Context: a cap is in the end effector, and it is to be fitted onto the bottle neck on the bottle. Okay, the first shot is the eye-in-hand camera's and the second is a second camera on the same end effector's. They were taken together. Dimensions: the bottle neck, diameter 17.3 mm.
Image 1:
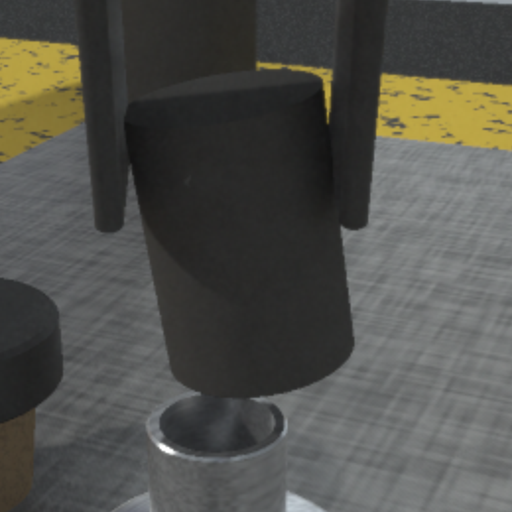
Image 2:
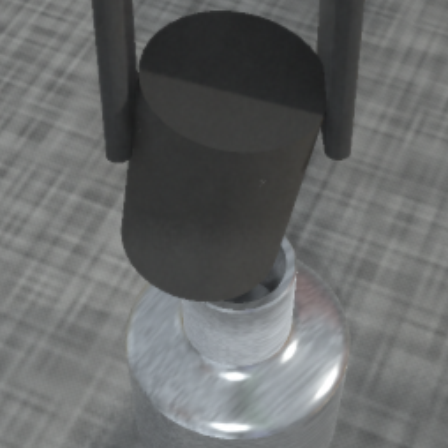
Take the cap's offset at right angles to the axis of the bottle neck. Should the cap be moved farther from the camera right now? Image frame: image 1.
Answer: No
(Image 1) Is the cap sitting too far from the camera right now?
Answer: Yes
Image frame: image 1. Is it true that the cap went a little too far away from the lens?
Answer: Yes
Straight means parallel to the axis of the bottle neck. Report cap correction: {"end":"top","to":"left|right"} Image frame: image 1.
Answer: {"end":"top","to":"right"}
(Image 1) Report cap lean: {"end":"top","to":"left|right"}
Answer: {"end":"top","to":"left"}
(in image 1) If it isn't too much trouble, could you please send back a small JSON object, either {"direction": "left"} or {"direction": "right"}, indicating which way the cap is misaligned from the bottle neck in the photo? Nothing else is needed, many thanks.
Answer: {"direction": "right"}
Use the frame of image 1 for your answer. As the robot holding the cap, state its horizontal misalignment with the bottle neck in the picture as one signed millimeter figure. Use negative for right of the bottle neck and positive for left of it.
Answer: -5 mm
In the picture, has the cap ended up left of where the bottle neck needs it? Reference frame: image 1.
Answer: No
